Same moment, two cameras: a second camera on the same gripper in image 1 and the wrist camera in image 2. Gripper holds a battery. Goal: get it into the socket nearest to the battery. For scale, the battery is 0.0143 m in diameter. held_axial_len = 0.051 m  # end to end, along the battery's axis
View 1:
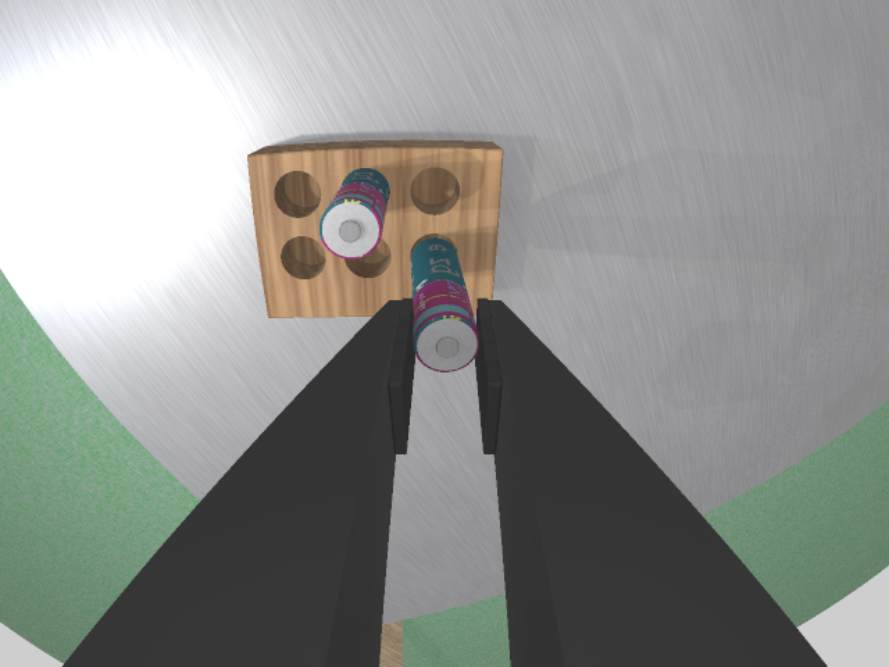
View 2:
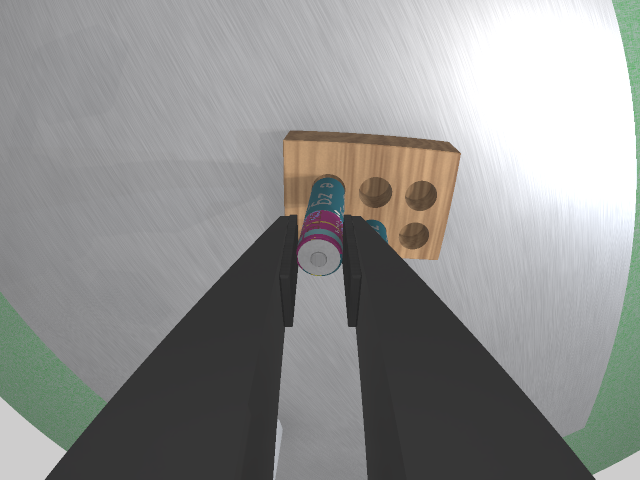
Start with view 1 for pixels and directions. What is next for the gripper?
It's lined up and straight, so slide it straight in.
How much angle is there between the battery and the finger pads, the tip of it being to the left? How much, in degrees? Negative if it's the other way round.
+4.3
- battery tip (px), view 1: (434, 259)
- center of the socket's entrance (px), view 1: (433, 255)
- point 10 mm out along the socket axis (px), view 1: (435, 268)
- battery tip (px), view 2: (328, 192)
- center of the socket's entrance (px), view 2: (328, 189)
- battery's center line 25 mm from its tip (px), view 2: (324, 219)
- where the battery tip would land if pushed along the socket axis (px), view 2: (328, 190)
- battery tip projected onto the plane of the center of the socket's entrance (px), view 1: (433, 255)
